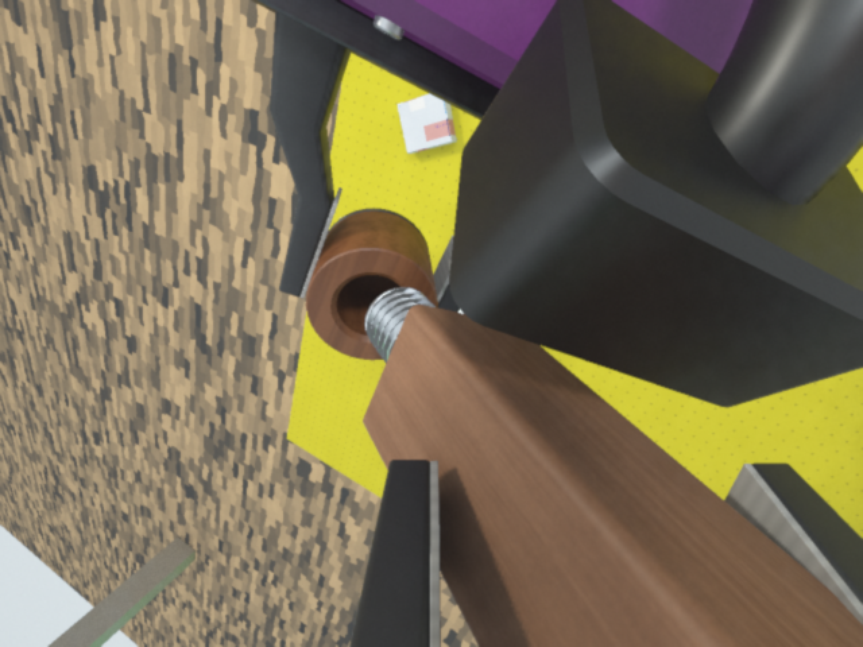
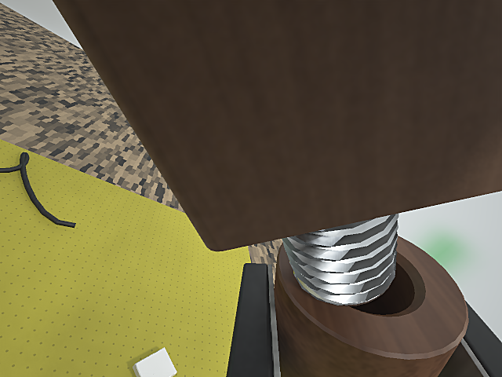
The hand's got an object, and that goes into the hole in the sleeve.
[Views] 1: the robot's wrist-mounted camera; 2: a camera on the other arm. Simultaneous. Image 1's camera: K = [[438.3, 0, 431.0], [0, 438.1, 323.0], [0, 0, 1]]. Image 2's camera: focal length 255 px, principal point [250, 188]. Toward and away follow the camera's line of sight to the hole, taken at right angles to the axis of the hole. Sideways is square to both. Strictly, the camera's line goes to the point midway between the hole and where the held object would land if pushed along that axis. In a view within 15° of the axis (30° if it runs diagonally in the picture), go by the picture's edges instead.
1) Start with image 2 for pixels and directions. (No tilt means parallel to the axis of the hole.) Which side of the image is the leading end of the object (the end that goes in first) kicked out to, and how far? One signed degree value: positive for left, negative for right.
-12°
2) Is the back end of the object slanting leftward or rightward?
It slants leftward.
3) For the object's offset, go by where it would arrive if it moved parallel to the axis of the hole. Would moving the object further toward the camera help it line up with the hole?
No
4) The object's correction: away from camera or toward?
Away from the camera.
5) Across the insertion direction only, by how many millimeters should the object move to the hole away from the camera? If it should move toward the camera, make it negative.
+4.3 mm
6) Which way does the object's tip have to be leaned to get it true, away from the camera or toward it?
Toward
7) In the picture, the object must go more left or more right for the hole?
More right
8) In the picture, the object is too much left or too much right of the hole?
Too much left
